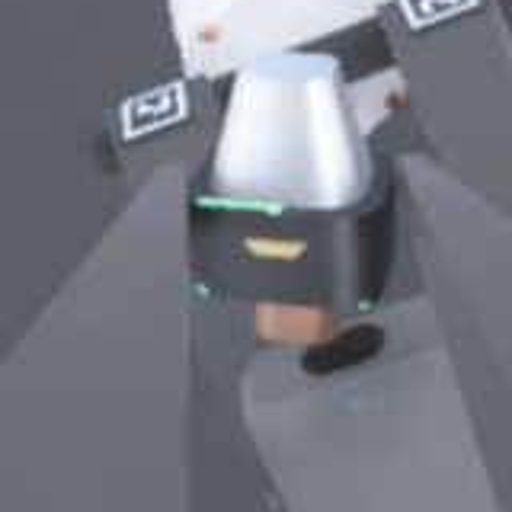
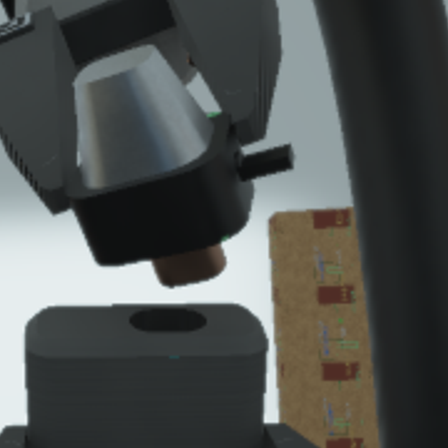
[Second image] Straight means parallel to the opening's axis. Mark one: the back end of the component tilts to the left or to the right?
left
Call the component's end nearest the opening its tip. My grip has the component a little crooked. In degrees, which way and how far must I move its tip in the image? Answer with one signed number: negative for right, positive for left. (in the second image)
19°
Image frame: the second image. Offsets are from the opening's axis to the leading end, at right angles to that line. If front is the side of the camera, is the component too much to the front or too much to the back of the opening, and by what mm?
Too much to the back, 3.2 mm.
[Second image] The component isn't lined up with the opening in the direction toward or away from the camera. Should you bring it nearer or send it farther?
Nearer
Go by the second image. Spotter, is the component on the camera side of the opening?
No
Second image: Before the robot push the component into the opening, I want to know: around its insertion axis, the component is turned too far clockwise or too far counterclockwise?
Too far clockwise
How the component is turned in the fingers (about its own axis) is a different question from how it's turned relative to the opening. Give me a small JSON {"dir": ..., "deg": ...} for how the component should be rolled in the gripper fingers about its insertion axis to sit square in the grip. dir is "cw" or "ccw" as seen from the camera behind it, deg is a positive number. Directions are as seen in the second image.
{"dir": "ccw", "deg": 16}
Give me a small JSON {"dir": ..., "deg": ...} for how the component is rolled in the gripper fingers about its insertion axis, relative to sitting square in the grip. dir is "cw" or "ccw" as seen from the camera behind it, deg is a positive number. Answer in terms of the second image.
{"dir": "cw", "deg": 16}
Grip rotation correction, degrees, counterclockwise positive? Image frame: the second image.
+16°
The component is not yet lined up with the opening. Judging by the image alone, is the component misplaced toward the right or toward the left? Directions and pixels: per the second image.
Toward the right
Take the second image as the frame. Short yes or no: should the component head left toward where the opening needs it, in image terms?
Yes
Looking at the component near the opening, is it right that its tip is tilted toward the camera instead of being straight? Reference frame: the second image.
No
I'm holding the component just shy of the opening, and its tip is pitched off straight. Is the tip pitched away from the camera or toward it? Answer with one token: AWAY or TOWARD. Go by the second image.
AWAY
